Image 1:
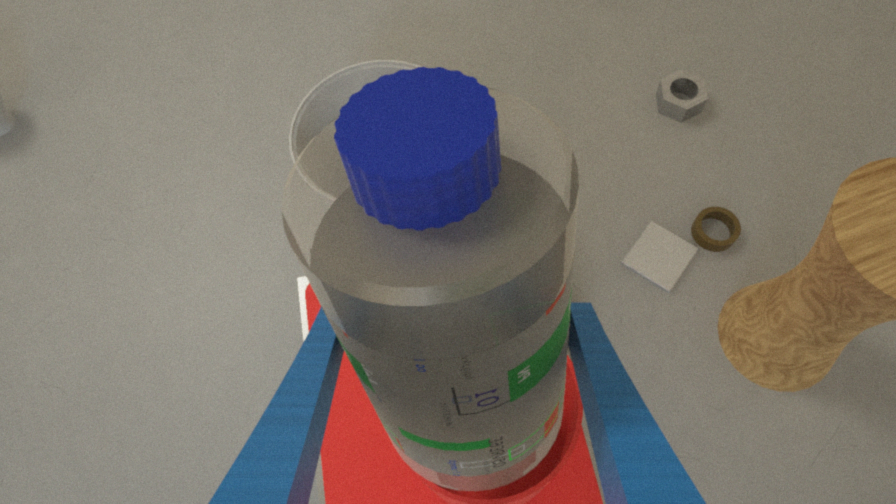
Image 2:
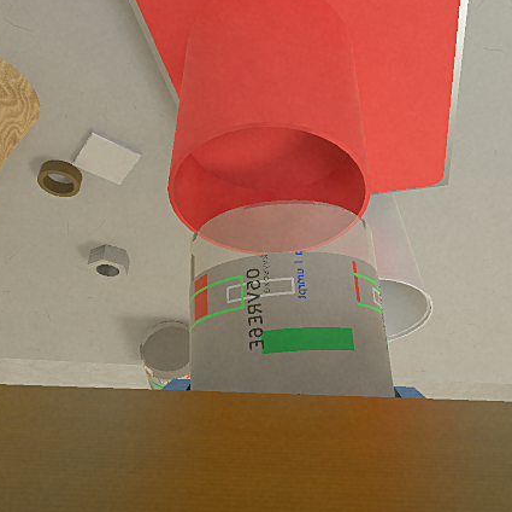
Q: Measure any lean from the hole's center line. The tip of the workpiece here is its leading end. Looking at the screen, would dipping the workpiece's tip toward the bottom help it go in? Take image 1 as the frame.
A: No
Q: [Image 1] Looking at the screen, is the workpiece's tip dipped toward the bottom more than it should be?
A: Yes
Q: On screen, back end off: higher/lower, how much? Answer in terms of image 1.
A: Higher, 12.4°
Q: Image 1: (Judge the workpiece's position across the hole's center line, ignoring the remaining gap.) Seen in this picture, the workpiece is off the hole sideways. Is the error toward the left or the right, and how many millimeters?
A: Toward the left, 3 mm
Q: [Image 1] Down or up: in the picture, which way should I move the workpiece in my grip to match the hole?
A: up
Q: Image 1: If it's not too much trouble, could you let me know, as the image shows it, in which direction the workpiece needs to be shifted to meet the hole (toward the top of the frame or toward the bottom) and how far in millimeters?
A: Toward the top of the frame, 4 mm
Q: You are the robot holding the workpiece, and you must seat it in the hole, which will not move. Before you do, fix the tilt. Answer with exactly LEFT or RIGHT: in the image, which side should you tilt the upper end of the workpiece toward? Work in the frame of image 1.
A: RIGHT
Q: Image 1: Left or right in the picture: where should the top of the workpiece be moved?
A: Right
